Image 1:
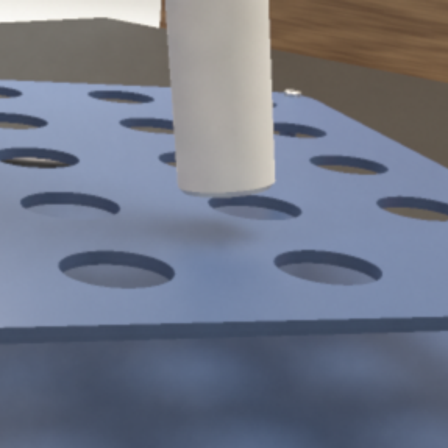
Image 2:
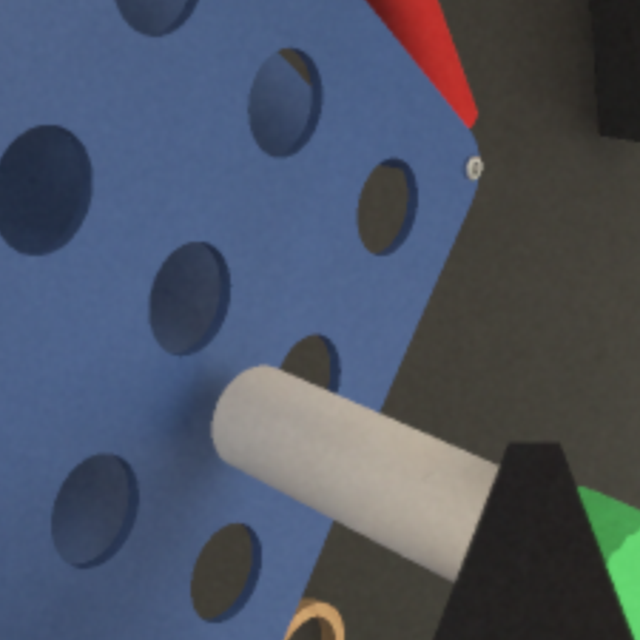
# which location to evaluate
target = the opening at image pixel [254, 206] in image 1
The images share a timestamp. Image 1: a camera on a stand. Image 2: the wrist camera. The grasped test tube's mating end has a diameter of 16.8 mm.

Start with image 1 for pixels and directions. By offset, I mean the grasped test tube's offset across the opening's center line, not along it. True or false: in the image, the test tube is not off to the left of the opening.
False

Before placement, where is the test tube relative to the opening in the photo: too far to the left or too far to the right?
It's too far to the left.

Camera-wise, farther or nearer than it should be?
Nearer

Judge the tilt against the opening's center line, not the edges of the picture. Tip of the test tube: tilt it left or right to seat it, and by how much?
Left by 9°

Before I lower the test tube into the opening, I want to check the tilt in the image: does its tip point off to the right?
Yes

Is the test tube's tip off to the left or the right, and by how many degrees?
The right, 9°

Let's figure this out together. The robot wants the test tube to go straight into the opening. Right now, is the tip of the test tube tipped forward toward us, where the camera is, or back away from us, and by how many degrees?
Forward toward us, 3 degrees.

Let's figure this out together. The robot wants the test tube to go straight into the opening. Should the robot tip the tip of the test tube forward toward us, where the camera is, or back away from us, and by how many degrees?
Back away from us, 3 degrees.
